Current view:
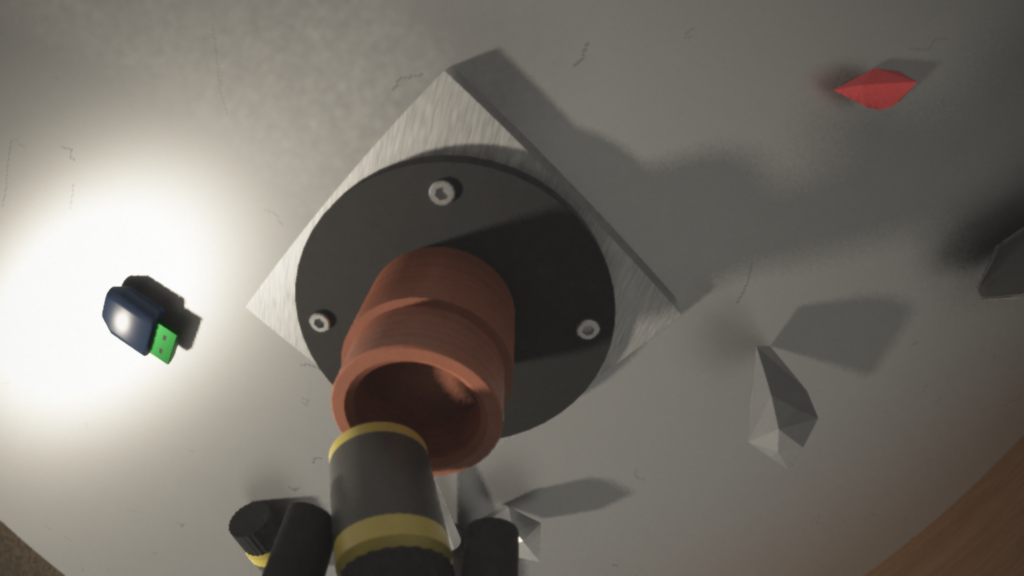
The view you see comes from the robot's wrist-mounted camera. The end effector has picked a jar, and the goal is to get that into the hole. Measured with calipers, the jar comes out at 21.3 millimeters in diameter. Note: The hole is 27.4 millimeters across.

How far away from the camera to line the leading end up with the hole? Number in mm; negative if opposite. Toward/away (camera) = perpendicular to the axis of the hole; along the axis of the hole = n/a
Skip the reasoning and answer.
-10

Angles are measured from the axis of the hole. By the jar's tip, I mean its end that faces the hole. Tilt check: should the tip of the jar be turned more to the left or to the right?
right

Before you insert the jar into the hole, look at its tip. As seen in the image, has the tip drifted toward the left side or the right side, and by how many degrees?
The left side, 17 degrees

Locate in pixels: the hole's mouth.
(414, 419)

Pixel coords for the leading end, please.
(377, 451)

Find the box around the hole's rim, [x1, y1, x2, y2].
[351, 366, 480, 463]

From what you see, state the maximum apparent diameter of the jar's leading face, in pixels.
79

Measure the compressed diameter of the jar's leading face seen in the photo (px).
55

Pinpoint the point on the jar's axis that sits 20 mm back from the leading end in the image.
(388, 525)

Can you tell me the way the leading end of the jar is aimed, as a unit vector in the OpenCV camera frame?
[-0.28, -0.49, 0.83]

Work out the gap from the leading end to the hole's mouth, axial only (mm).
3

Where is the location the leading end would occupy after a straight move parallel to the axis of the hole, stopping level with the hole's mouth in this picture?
(380, 442)

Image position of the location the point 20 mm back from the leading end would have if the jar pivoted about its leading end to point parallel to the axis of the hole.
(356, 524)

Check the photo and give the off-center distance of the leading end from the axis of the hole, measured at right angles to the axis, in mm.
12
